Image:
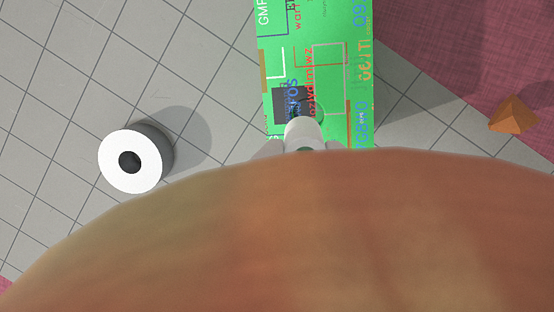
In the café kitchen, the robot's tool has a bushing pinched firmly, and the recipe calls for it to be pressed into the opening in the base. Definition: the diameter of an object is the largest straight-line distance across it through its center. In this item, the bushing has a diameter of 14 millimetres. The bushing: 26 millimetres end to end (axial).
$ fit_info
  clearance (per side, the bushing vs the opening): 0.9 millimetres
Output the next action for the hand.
Tilt the bushing's back end 4.7 degrees left and 4.0 degrees up in the image, pivoting on its tip. Move the bushing 0.8 mm down in the image. Then push it straight in.
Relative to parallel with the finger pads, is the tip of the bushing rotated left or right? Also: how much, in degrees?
Right, 0.3 degrees
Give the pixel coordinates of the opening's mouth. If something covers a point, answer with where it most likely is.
[307, 116]
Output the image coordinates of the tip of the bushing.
[302, 133]
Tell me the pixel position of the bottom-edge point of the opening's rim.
[307, 132]
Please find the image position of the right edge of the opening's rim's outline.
[324, 116]
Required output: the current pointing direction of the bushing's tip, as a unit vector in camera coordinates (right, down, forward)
[0.03, -0.35, 0.94]
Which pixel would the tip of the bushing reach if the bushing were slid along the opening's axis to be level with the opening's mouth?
[307, 114]
